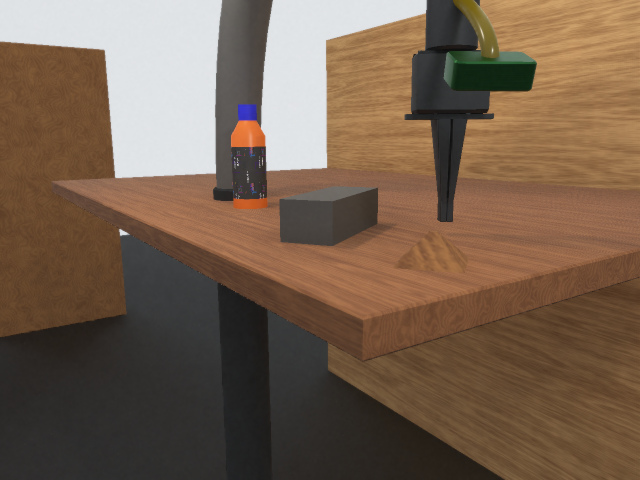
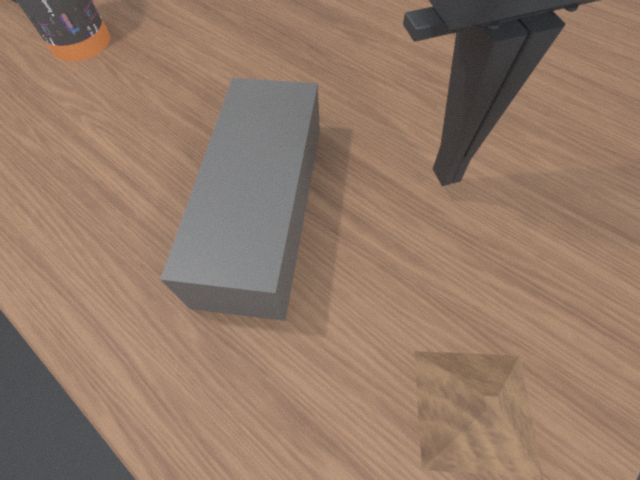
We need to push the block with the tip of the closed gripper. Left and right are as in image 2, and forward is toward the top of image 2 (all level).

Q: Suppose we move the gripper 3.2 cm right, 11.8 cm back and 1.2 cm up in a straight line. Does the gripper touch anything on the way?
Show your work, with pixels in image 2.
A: Path of the gripper's tip: (446, 175) to (556, 353)
Height above the table: 1.5 cm to 2.6 cm
Nothing is in the way.
Answer: No
